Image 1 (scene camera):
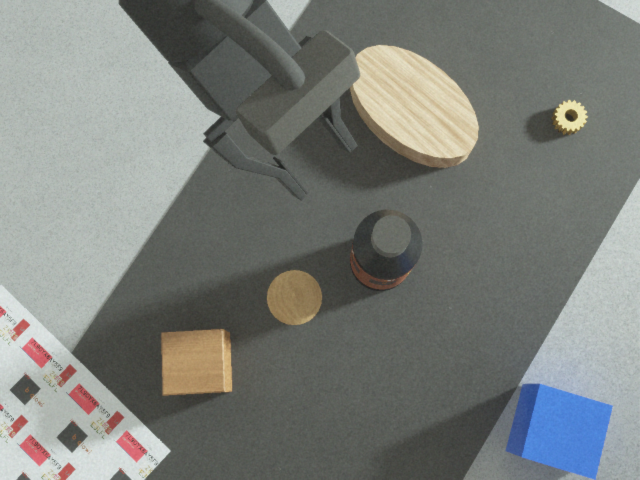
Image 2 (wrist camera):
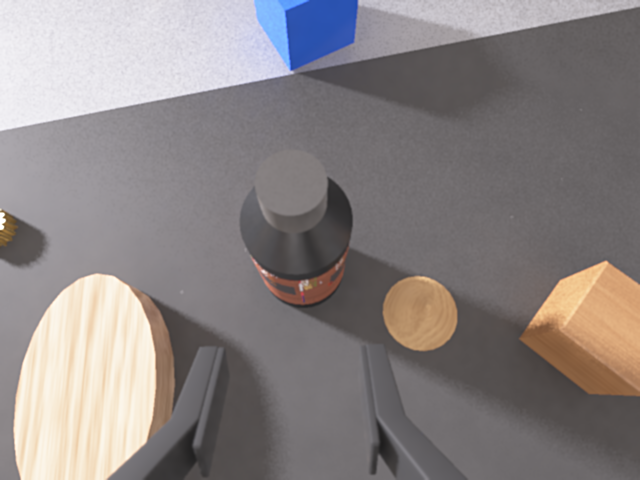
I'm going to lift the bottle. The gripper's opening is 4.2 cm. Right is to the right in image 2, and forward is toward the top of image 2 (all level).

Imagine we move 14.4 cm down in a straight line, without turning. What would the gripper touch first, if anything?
The table
